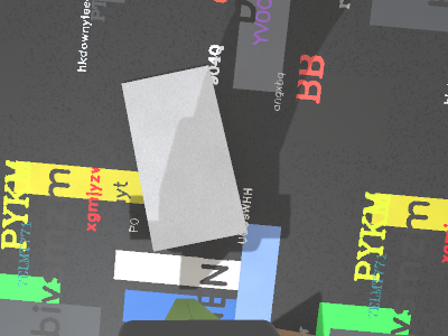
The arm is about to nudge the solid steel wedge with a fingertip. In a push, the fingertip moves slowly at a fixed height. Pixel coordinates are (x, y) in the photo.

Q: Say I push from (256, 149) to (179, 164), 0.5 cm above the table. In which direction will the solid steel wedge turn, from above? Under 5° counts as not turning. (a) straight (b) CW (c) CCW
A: c
